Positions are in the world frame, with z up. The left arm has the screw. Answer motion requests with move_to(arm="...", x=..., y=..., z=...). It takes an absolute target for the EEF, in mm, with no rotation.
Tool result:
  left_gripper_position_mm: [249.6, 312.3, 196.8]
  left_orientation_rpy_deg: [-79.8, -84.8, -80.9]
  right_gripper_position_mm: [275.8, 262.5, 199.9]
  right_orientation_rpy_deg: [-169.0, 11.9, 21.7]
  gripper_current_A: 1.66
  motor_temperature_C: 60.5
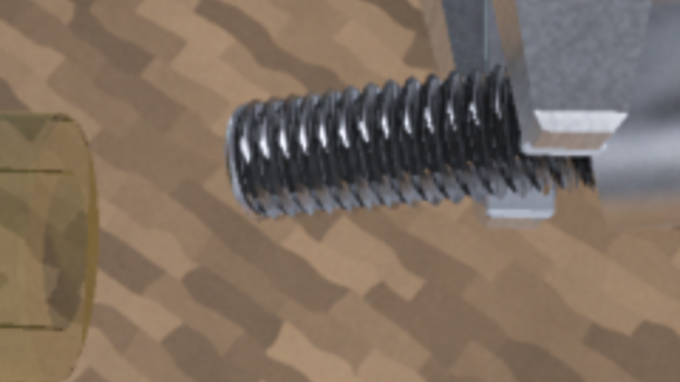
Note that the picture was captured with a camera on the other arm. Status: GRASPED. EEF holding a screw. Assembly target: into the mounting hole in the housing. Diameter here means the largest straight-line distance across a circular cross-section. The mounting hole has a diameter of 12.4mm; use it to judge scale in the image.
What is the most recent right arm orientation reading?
[-169.0, 11.9, 21.7]
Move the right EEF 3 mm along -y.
move_to(arm="right", x=275.8, y=259.5, z=199.9)
